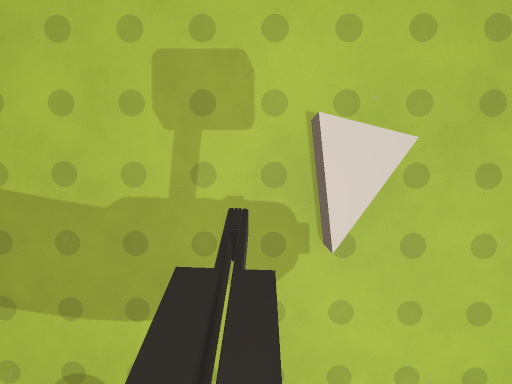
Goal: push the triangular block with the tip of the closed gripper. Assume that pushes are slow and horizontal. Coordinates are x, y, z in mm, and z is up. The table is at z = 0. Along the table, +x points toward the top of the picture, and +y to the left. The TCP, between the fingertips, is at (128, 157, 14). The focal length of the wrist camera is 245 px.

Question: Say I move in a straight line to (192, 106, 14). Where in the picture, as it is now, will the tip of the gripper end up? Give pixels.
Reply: (340, 97)

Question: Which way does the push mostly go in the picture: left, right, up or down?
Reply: up

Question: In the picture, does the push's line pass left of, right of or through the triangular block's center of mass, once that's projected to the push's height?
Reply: Left of it

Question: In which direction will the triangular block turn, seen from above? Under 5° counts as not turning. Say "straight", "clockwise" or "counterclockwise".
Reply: clockwise

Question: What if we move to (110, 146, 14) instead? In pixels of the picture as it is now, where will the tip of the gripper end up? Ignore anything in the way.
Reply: (259, 257)

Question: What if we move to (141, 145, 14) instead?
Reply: (262, 198)

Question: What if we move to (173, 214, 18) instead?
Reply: (122, 134)
